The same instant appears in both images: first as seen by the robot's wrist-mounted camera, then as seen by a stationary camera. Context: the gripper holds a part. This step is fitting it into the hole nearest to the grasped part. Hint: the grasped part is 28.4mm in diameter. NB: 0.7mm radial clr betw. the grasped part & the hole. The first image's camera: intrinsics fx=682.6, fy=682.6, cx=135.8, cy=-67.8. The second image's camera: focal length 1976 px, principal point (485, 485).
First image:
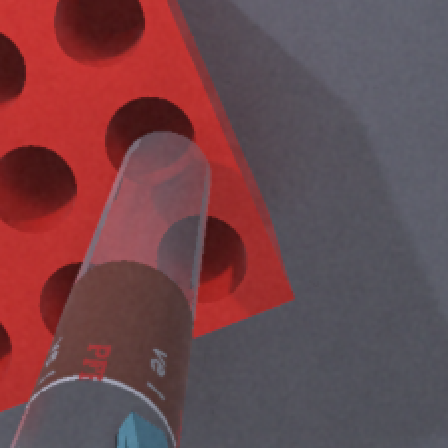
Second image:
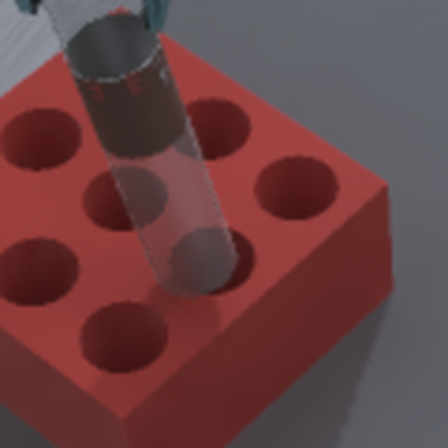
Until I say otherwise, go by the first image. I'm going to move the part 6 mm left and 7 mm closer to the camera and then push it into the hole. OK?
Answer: No. Swing the part's tail end 6° right and 6° closer to the camera, pivoting on its tip. Then make that move, and guide it straight in.
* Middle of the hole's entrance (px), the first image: (150, 141)
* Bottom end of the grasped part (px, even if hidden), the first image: (166, 172)
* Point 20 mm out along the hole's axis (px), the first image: (148, 165)
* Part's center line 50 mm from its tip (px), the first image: (141, 272)
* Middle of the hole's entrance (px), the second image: (212, 260)
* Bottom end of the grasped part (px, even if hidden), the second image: (196, 266)
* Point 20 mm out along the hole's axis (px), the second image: (206, 223)
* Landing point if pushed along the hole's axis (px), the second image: (198, 279)
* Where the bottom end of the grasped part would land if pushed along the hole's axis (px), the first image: (166, 163)

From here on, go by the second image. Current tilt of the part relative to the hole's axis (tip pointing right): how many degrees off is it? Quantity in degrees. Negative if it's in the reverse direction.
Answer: 7
